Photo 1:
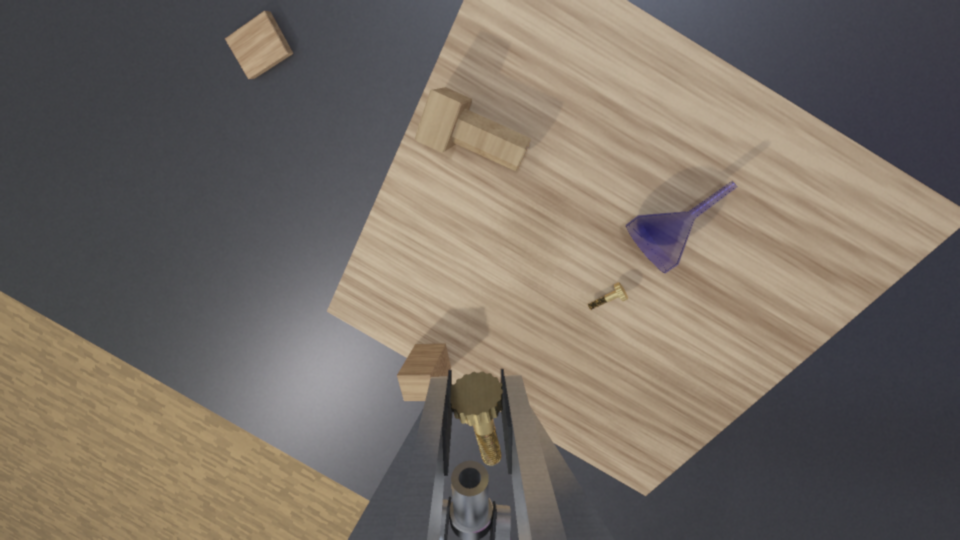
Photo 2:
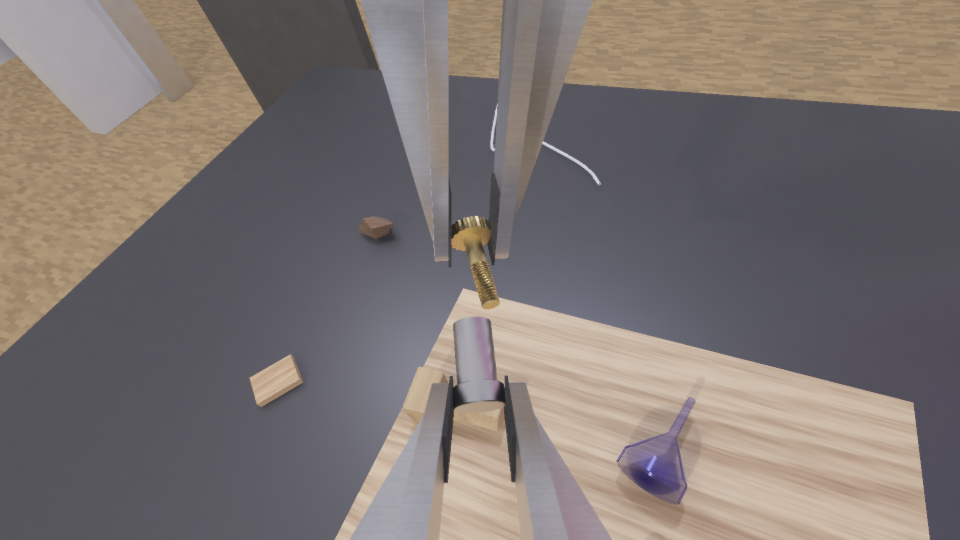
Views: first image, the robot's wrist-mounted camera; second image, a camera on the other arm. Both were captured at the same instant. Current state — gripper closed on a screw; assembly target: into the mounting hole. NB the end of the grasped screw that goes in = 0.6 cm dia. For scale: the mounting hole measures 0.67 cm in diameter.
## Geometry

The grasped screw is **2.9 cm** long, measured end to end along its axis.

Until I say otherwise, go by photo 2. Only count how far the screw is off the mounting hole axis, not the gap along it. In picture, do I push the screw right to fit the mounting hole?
No
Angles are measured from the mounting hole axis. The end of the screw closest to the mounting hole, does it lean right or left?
It leans right.
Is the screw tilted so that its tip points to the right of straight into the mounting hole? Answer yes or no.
yes
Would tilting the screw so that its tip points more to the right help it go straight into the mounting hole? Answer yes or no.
no
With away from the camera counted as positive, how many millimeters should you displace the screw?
-3.3 mm
